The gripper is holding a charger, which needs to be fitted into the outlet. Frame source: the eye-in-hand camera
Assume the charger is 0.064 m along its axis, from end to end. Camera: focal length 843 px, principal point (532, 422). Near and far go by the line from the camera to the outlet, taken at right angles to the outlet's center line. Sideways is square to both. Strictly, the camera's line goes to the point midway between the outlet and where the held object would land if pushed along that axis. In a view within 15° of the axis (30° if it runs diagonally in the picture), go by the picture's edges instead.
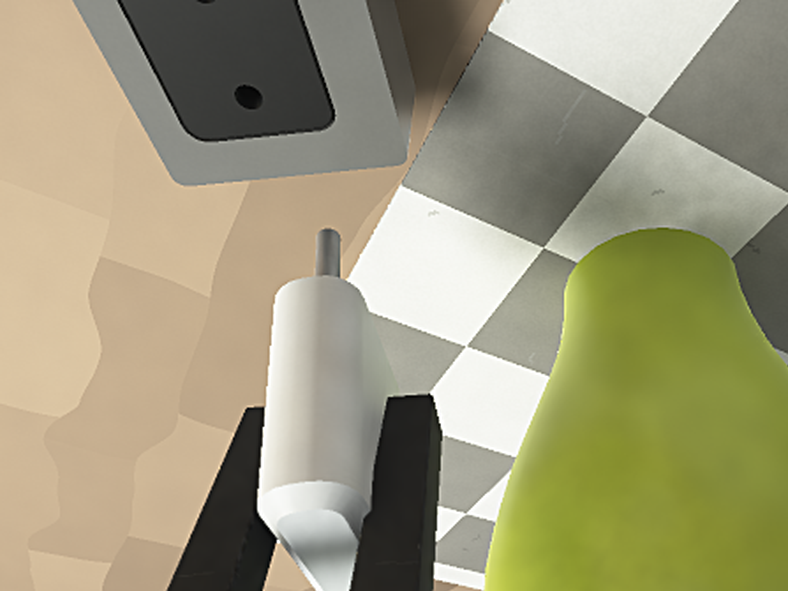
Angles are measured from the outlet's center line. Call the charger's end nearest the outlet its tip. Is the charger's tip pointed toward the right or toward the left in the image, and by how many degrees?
Toward the left, 5°

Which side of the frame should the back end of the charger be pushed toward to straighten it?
Left

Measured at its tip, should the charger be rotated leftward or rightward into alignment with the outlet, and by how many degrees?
Rightward, 5°

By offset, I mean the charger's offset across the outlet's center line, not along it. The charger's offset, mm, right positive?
28 mm

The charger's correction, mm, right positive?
-28 mm

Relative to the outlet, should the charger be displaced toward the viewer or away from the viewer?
Toward the viewer

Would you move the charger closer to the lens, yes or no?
Yes

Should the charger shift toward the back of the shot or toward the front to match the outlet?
Toward the front

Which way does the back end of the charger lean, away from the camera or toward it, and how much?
Toward the camera, 3 degrees.
